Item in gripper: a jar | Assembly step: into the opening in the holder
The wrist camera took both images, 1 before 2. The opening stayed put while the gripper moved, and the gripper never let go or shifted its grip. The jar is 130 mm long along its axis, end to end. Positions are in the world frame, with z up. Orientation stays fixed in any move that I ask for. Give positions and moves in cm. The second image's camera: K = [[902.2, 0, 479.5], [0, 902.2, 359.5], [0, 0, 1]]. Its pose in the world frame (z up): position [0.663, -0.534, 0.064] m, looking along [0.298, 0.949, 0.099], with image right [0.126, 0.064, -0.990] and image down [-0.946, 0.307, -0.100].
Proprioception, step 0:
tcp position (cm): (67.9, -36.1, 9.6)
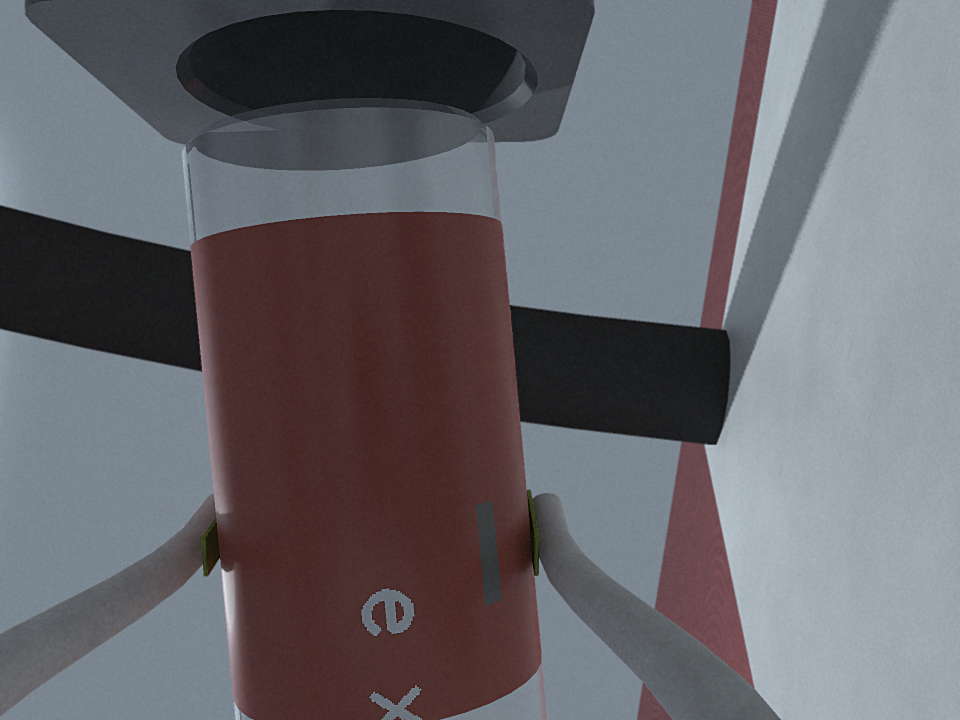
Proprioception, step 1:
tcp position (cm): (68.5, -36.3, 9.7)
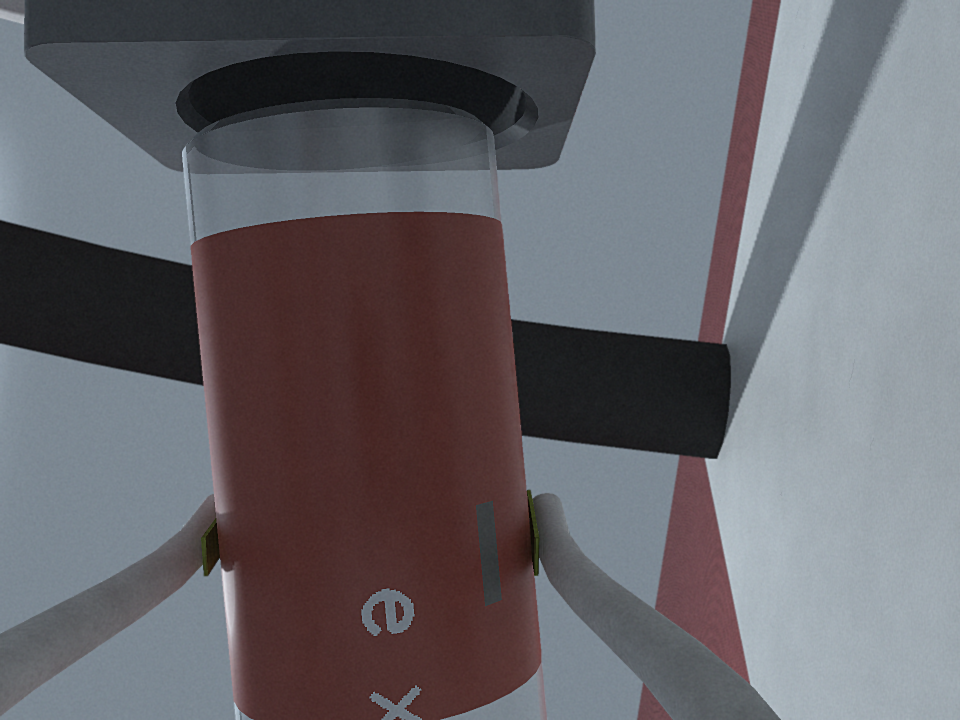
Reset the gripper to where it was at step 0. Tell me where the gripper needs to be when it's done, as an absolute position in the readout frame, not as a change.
(67.9, -36.1, 9.6)
